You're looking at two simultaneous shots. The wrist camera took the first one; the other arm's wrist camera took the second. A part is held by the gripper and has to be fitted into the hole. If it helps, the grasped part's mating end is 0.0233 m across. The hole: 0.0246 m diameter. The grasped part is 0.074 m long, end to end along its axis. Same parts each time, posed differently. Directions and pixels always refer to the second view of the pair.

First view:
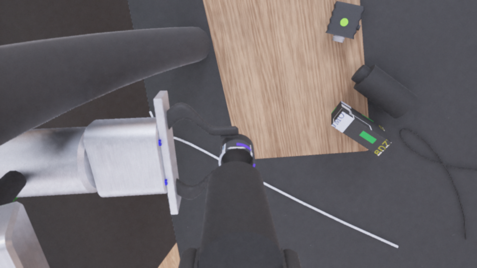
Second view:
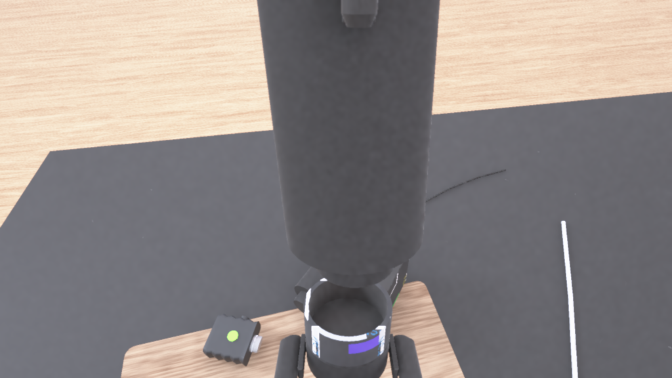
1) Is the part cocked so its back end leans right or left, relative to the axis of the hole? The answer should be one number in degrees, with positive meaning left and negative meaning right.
3

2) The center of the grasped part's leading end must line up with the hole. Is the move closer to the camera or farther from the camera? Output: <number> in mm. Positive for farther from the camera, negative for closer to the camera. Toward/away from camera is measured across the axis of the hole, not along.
1
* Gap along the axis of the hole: 18 mm

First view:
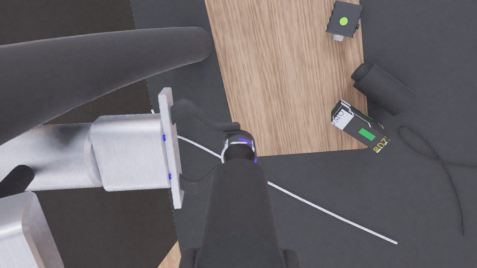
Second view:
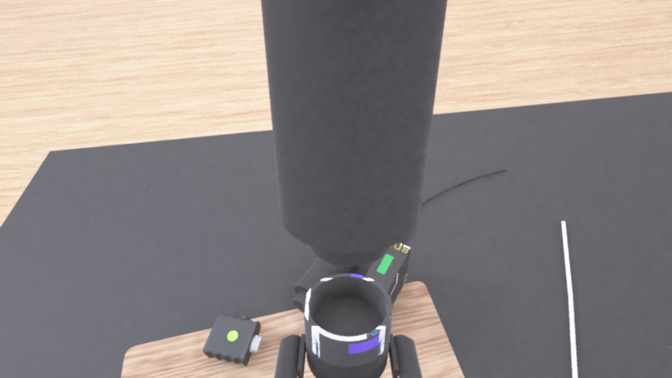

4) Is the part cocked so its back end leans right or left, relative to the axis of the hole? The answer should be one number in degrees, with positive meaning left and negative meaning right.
0

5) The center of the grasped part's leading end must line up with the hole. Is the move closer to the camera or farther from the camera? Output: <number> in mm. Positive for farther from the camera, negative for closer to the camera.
0
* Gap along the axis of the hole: 25 mm

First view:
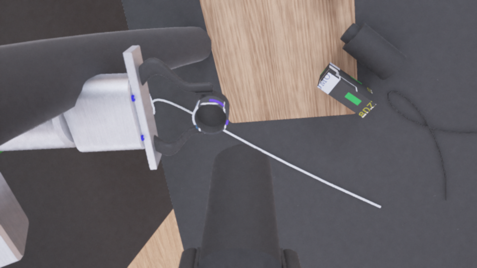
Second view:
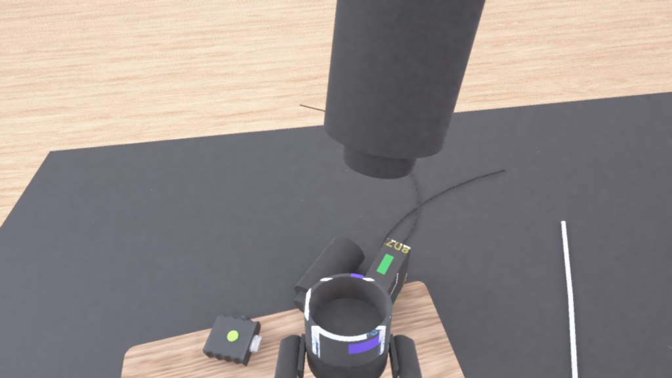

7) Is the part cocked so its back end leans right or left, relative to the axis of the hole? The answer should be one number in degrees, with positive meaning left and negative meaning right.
-7

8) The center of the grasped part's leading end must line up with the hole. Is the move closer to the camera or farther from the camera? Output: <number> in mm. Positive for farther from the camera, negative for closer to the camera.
-24
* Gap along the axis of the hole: 37 mm
